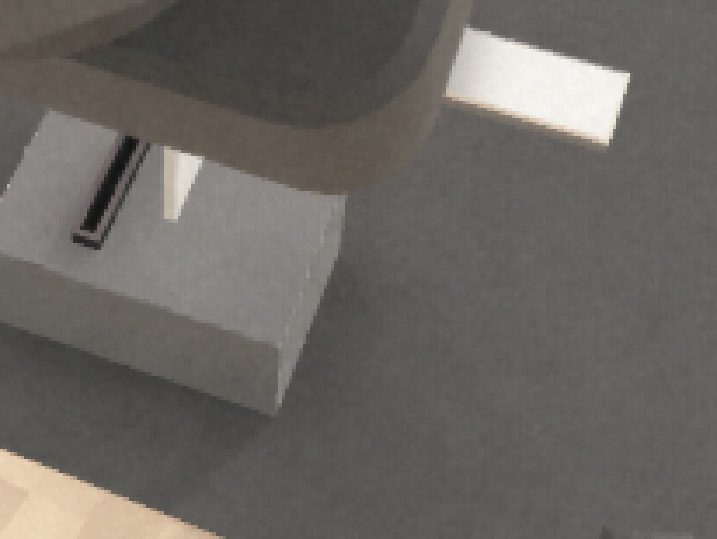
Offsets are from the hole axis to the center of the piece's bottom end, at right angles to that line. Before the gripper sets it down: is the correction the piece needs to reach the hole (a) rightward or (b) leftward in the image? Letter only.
b
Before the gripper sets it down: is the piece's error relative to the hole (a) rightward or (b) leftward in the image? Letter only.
a
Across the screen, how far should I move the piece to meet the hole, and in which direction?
15.3 mm to the left
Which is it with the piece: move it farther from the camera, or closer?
Move it farther from the camera, 10.9 mm.
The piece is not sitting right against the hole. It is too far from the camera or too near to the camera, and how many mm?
Too near to the camera, by 10.9 mm.
